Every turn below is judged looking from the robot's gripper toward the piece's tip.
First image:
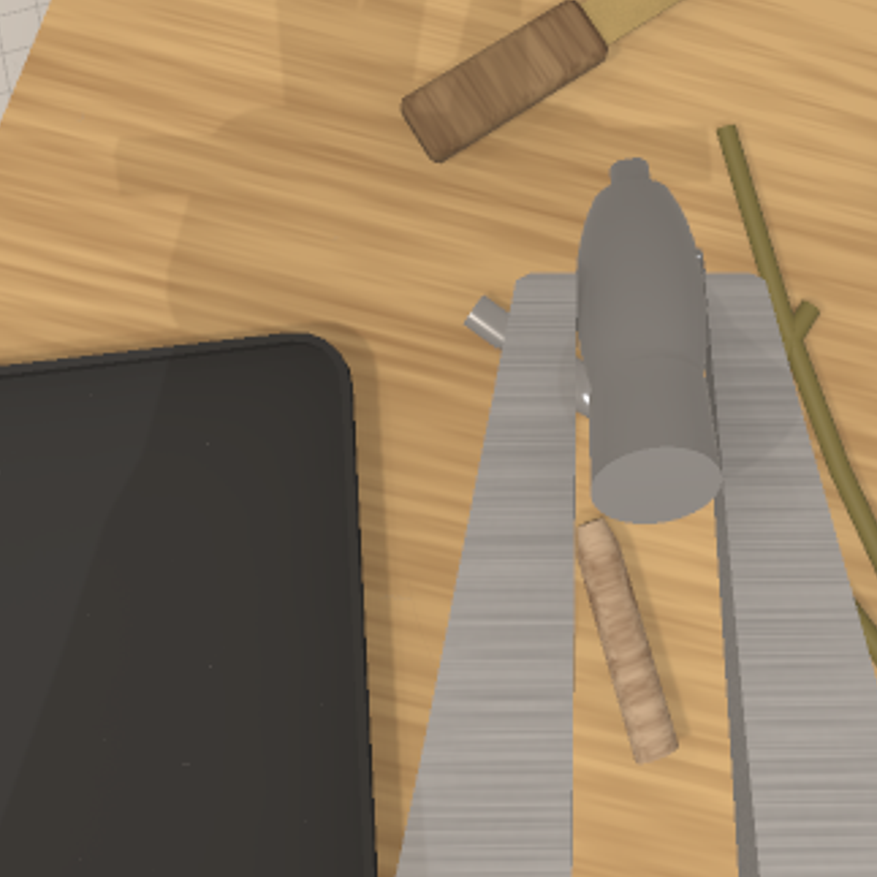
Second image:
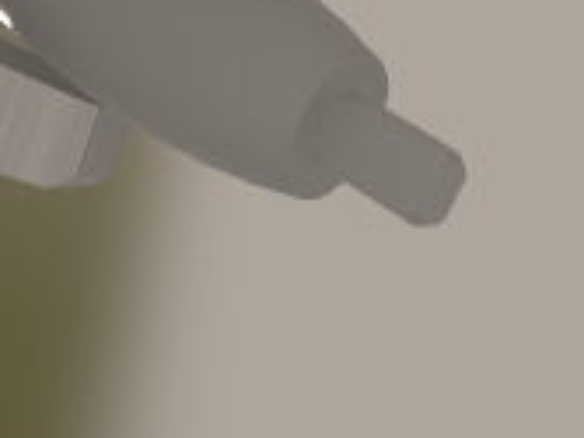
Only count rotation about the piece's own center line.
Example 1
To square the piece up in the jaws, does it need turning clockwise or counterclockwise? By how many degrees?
10 deg clockwise
